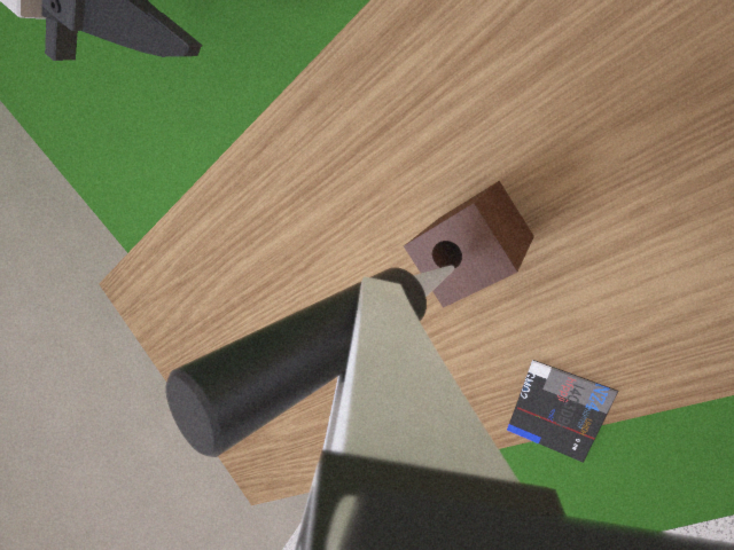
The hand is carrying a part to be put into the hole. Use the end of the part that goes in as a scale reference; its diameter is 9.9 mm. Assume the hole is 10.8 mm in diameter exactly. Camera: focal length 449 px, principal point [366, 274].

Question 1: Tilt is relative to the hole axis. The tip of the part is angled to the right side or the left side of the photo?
It is angled to the right side.
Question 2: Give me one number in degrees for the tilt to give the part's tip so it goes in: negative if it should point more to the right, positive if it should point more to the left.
+14°
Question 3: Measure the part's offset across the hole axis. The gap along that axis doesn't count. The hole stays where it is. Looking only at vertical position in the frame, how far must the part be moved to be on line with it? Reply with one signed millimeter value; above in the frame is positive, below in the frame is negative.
+1.2 mm
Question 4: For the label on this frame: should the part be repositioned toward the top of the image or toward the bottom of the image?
Top
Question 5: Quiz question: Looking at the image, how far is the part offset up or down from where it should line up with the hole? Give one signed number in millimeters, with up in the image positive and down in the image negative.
-1.2 mm
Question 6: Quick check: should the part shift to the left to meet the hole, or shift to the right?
It should shift to the left.
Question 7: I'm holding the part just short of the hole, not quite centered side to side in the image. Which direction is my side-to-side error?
Rightward.
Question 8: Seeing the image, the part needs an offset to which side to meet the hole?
The left
